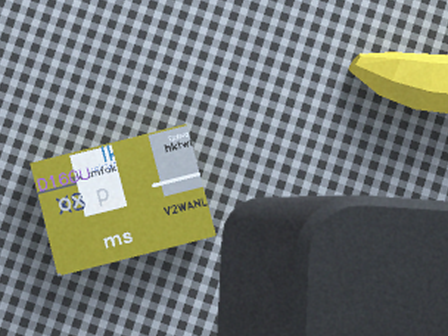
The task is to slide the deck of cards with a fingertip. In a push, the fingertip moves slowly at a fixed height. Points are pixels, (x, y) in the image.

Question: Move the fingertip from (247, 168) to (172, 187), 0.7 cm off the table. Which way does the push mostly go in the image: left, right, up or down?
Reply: left

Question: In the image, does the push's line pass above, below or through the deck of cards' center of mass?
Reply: Through it

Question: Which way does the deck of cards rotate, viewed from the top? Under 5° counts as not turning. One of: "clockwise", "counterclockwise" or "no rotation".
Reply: no rotation
